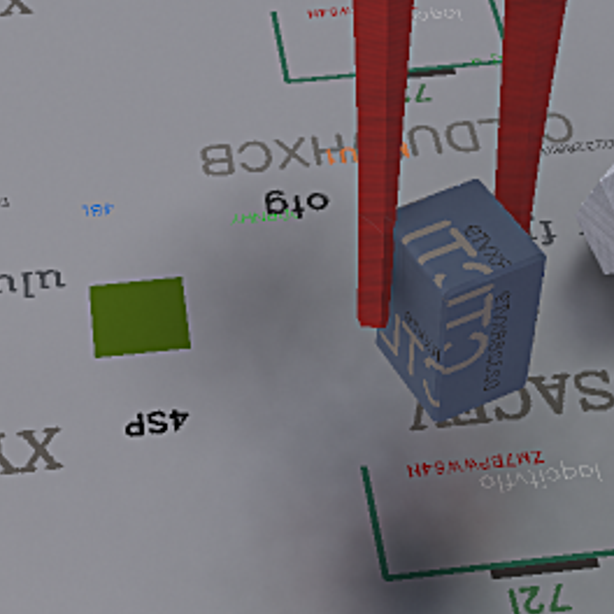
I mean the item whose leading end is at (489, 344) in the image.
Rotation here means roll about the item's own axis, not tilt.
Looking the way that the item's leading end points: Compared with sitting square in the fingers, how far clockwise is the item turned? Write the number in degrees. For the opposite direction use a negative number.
28
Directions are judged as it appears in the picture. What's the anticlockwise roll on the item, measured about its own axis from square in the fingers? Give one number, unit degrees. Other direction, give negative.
28
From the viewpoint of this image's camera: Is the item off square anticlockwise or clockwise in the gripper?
Anticlockwise
